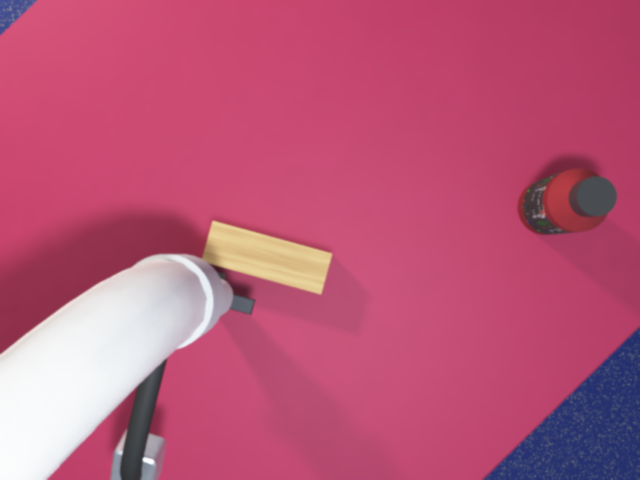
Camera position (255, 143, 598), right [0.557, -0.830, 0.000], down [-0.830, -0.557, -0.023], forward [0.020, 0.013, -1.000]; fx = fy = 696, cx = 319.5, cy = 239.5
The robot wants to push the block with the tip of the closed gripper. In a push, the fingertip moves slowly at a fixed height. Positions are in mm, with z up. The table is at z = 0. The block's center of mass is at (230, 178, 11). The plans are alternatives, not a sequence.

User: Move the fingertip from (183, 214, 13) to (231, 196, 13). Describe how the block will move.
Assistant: It slides, and turns clockwise by about 30° (seen from above).

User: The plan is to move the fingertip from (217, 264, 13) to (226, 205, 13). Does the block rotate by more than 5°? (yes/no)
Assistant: no

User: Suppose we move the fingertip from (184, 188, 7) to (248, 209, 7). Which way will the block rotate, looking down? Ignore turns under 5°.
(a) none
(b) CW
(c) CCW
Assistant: b

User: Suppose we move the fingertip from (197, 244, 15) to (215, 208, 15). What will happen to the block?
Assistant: It slides along with almost no turn.

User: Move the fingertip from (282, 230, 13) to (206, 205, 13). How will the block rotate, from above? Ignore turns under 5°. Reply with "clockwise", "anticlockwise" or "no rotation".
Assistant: anticlockwise

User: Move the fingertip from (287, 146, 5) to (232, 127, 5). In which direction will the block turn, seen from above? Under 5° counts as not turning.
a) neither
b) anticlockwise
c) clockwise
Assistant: c

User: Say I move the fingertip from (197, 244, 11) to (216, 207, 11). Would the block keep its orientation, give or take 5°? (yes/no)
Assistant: yes

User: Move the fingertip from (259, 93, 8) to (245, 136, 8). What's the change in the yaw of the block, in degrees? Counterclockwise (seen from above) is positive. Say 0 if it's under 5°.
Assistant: 0

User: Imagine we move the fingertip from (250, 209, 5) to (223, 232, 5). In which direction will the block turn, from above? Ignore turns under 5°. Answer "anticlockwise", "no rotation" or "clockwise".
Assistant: anticlockwise
